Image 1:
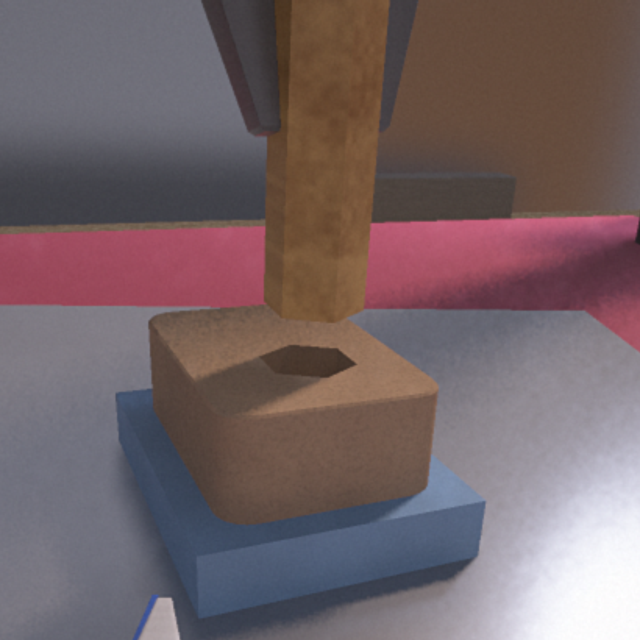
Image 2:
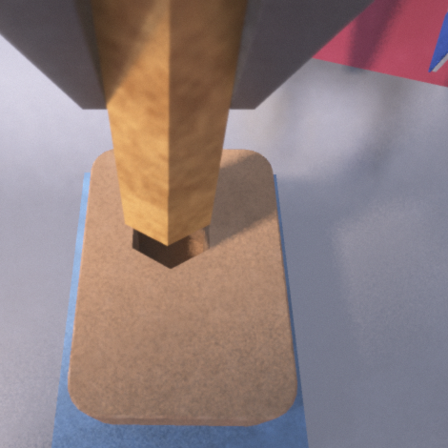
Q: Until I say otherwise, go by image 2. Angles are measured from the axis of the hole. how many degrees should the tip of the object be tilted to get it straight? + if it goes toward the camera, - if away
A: -3°
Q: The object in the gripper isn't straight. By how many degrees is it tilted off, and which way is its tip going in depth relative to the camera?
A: 3°, tip toward the camera
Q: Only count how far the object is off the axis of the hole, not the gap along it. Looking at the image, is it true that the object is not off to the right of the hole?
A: Yes
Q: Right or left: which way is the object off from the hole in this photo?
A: It's off to the left.
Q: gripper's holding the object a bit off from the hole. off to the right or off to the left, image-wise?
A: to the left
